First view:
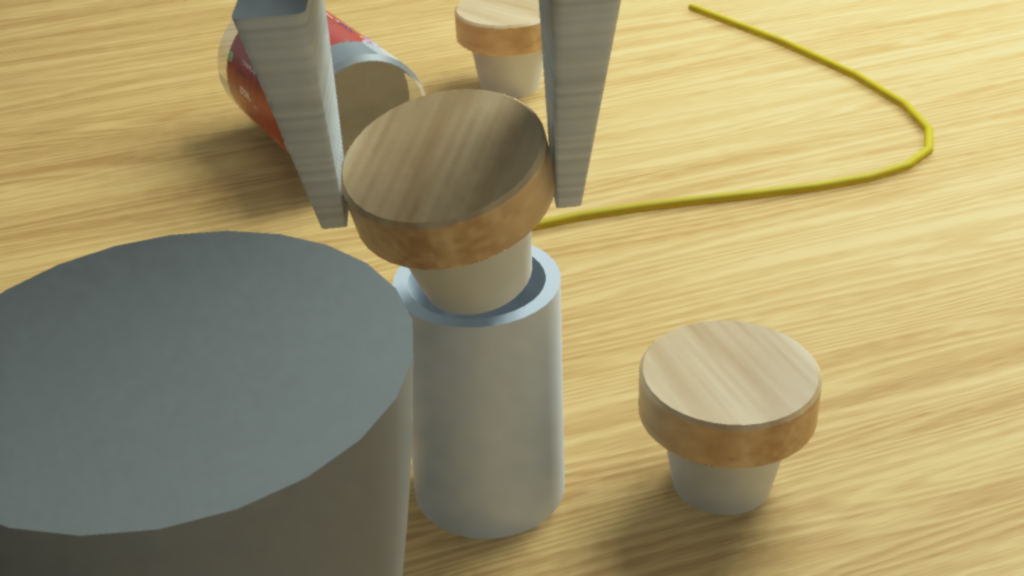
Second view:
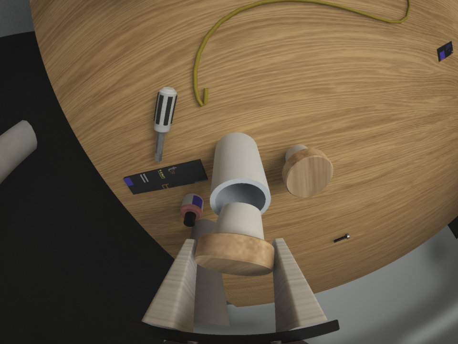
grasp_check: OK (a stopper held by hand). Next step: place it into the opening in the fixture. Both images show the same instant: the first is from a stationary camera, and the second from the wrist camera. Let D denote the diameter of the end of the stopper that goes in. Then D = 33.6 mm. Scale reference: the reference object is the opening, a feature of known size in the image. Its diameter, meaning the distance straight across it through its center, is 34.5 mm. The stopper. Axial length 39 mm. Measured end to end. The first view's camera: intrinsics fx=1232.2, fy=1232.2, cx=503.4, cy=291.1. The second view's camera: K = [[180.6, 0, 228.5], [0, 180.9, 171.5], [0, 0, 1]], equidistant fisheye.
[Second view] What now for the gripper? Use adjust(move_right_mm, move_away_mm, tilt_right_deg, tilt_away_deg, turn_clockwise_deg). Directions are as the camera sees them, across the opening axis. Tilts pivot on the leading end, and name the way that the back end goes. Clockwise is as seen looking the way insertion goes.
adjust(0.2, -5.3, 10, -11, 0)
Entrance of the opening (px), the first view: (476, 279)
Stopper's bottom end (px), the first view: (477, 273)
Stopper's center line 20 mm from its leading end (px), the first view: (459, 213)
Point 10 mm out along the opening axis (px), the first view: (474, 244)
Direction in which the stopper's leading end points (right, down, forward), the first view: [0.19, 0.69, 0.70]
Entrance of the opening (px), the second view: (240, 202)
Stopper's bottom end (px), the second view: (241, 213)
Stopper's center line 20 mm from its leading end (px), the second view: (237, 240)
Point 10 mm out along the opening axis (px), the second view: (241, 213)
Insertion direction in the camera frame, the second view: [-0.01, -0.59, 0.81]
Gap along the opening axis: 0.50 cm
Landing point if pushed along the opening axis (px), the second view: (240, 207)
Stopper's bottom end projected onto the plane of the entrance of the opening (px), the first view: (478, 290)
